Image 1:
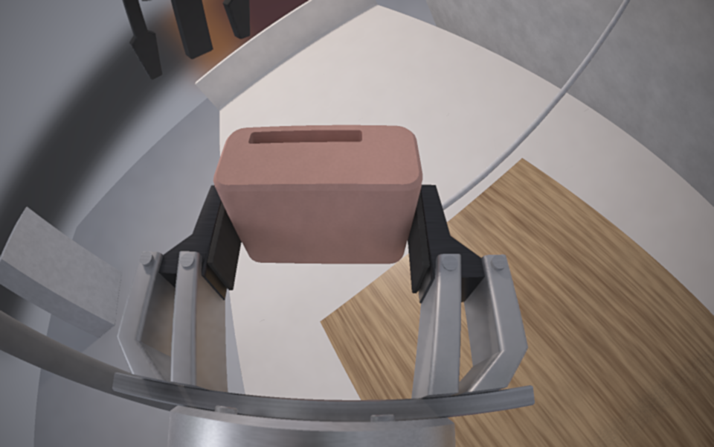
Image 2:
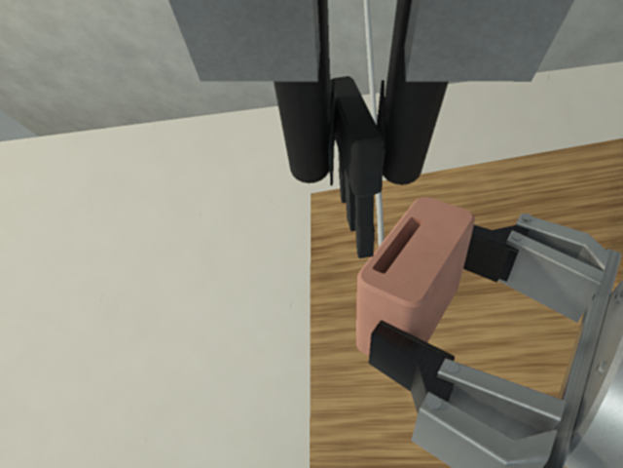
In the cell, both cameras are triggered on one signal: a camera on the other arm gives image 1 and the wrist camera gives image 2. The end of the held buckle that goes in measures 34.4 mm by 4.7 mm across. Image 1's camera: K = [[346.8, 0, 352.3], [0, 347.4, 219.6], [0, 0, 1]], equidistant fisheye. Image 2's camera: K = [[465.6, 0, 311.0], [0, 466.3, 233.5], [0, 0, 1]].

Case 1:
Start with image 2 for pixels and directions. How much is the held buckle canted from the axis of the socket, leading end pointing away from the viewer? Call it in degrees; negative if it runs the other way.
-1
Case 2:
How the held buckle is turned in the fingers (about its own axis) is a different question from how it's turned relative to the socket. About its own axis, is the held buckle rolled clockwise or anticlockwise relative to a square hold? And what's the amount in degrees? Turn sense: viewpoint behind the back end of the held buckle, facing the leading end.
Anticlockwise, 12°
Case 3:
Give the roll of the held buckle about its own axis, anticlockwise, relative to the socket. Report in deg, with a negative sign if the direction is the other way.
+42
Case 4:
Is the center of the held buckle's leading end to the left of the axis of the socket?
Yes
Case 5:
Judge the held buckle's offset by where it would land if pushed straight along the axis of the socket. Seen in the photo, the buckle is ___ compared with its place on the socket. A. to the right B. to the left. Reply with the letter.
B
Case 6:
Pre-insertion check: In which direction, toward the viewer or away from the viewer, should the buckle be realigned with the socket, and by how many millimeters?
Away from the viewer, 23.0 mm
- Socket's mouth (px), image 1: (304, 136)
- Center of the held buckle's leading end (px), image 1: (199, 53)
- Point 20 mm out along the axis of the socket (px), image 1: (297, 81)
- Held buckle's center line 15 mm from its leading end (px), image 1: (187, 4)
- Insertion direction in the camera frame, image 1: [0.00, 0.57, 0.82]
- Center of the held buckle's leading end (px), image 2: (355, 224)
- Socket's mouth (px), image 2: (398, 243)
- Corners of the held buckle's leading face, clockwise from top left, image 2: (340, 197), (353, 195), (374, 256), (358, 259)
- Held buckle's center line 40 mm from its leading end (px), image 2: (352, 112)
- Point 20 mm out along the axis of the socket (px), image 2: (402, 204)
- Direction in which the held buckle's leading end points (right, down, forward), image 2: [0.08, 0.74, 0.67]
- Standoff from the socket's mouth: 29.4 mm
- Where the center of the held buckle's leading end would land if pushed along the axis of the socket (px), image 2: (355, 284)
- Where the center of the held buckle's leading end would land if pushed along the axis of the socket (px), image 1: (223, 130)
